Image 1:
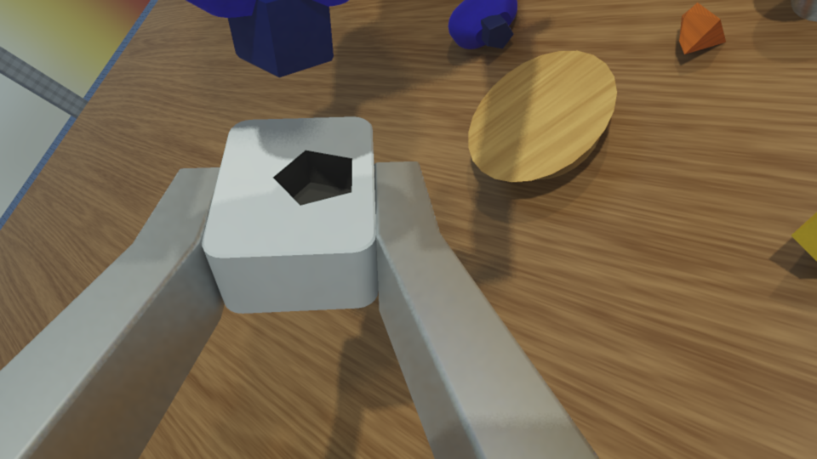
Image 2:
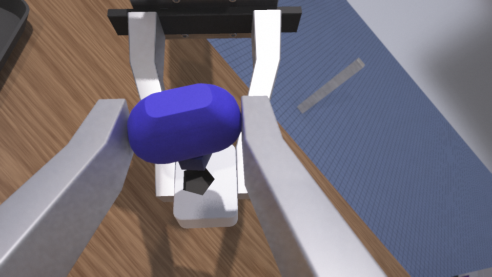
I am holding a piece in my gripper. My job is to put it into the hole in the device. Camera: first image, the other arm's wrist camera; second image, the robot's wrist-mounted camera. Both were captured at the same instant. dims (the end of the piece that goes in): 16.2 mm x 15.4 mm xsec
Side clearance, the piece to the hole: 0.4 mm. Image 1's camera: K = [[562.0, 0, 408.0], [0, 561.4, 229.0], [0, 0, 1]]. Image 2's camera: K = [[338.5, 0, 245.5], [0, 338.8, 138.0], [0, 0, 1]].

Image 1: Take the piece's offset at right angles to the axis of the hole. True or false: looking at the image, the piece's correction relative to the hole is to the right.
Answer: True

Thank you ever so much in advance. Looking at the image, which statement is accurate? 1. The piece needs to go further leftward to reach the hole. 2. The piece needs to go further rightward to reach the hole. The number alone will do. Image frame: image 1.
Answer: 2

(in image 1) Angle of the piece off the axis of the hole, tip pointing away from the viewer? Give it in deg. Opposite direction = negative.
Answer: 0

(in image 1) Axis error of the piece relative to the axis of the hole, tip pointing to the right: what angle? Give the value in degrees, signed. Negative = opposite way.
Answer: 0

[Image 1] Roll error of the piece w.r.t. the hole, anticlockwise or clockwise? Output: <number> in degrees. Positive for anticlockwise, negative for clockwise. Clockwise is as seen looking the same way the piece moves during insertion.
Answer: +13

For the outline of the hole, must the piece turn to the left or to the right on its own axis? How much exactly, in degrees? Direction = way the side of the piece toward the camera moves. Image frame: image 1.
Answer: Left, 13 deg
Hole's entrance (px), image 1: [316, 176]
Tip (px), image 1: [288, 51]
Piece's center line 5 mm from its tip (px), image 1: [283, 23]
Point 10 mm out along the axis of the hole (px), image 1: [311, 137]
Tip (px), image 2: [194, 156]
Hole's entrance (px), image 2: [197, 179]
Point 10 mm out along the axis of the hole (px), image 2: [195, 172]
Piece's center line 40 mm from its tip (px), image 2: [180, 106]
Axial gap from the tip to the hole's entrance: 28.1 mm
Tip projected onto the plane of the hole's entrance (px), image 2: [201, 179]
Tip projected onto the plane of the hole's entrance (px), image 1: [307, 176]
